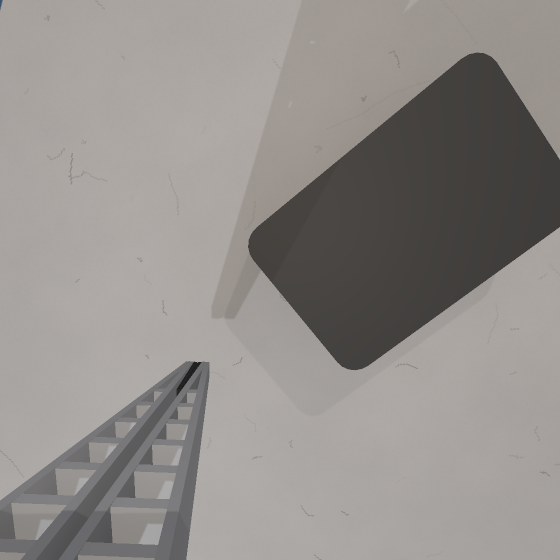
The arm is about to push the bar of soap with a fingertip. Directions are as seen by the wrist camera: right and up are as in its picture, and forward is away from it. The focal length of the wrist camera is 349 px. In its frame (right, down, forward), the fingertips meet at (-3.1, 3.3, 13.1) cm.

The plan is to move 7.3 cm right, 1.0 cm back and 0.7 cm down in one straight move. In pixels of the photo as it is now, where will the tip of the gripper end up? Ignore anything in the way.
(402, 395)

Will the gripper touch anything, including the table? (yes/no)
no
